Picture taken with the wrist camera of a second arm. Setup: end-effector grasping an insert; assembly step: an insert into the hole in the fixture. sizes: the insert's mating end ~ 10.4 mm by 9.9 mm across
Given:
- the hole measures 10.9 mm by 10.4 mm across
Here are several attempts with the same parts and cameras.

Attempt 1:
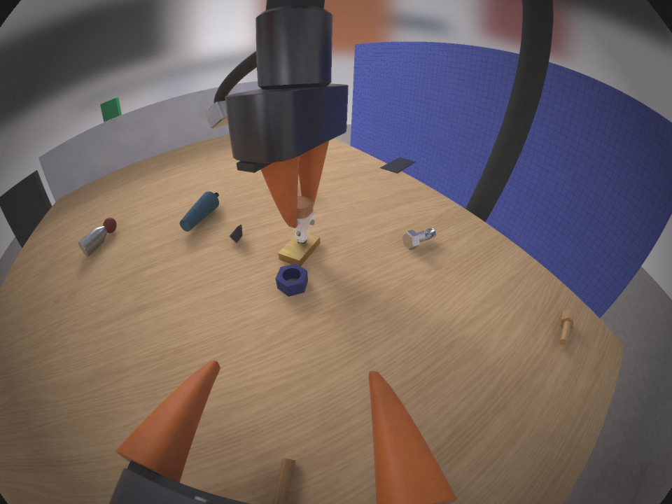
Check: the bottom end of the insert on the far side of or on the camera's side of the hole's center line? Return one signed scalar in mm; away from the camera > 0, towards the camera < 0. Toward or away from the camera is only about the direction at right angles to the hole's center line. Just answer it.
0
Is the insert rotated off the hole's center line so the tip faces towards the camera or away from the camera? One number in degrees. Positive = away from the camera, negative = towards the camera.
0
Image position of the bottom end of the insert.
(301, 240)
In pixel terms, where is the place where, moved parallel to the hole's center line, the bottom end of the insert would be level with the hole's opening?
(302, 240)

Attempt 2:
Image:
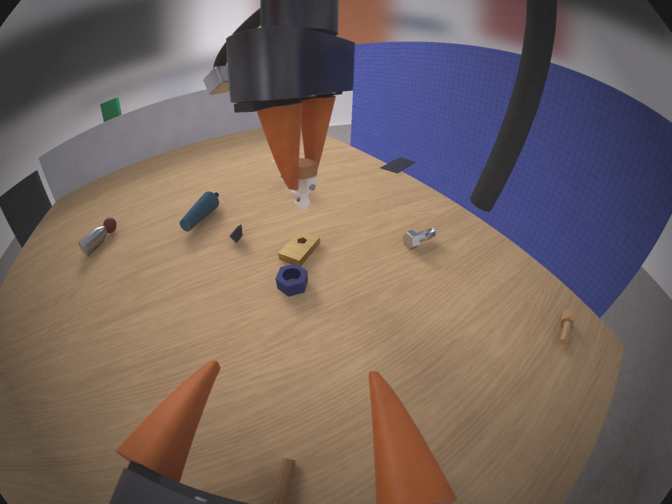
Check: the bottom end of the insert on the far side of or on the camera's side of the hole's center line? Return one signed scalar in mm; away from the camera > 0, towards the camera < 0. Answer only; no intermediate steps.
-3
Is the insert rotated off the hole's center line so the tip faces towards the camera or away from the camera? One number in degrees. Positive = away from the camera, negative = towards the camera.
-1
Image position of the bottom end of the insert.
(302, 208)
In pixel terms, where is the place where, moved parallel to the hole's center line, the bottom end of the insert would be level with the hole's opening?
(304, 242)

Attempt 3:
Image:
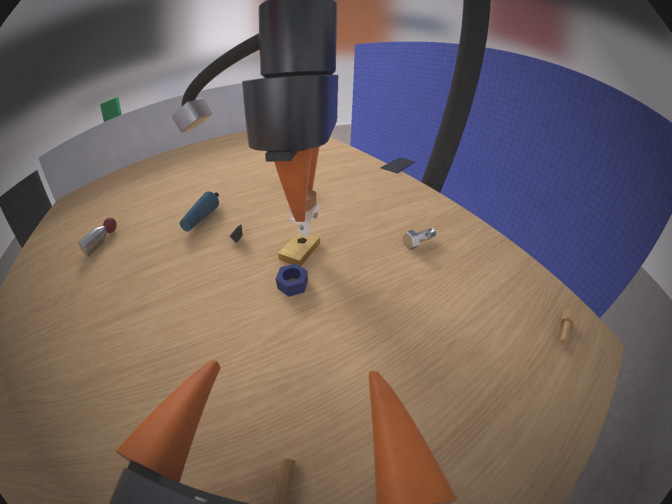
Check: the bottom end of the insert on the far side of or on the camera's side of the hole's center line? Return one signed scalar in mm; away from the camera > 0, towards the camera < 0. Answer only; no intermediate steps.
-2
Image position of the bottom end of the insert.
(304, 234)
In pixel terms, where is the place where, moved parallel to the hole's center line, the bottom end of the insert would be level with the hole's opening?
(305, 241)

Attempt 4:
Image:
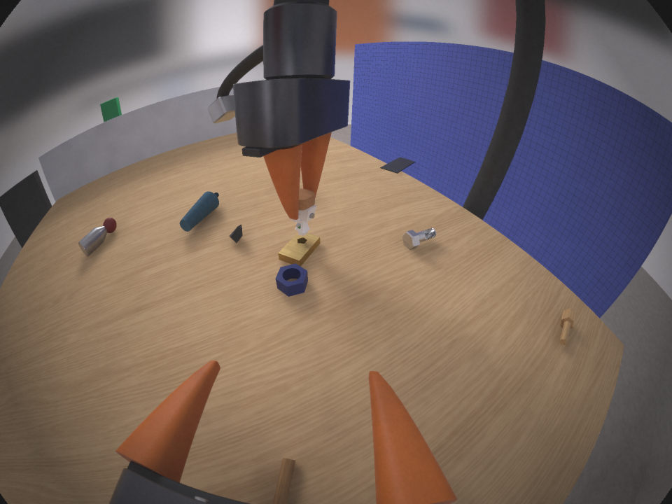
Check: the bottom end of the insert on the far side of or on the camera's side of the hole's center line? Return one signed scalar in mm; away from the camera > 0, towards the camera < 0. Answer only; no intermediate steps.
4
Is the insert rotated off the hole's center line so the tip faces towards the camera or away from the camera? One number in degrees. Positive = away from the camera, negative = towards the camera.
-2
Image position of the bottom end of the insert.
(302, 233)
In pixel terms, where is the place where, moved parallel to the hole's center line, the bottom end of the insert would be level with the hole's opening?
(303, 238)
